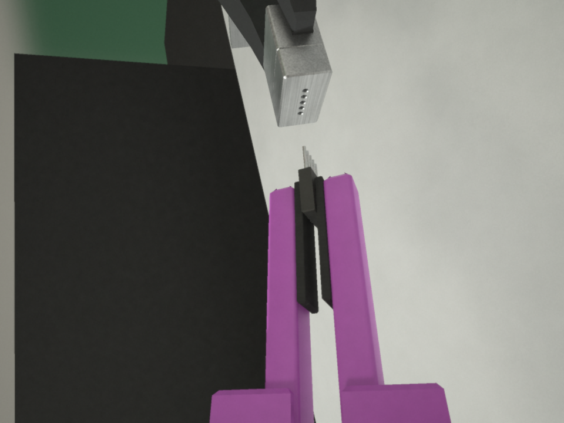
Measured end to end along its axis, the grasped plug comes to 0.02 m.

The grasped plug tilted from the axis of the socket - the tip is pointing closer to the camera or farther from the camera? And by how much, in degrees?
farther, 8°
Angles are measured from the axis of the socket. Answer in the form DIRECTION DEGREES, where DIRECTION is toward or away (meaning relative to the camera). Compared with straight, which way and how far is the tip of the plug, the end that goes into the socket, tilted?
away 8
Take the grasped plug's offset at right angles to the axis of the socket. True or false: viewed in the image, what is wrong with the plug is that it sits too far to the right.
False
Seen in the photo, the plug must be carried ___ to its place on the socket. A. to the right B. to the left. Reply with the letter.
A
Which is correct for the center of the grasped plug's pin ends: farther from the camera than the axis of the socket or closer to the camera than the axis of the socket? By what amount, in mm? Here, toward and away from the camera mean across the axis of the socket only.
farther, 7.4 mm
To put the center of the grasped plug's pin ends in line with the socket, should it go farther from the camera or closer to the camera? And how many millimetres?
closer, 7.4 mm
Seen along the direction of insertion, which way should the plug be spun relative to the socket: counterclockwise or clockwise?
It should be spun clockwise.
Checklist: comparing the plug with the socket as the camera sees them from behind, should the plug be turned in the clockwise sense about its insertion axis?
Yes
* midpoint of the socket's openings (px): x=302, y=102
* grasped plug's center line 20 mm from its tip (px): x=316, y=219
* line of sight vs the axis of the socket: 56°
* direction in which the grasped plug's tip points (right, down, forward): [-0.05, -0.91, 0.42]
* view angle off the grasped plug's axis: 57°
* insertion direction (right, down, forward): [-0.20, -0.93, 0.31]
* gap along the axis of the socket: 12.9 mm
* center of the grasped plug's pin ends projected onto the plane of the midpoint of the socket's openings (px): x=300, y=118
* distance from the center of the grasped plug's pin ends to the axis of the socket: 7.7 mm
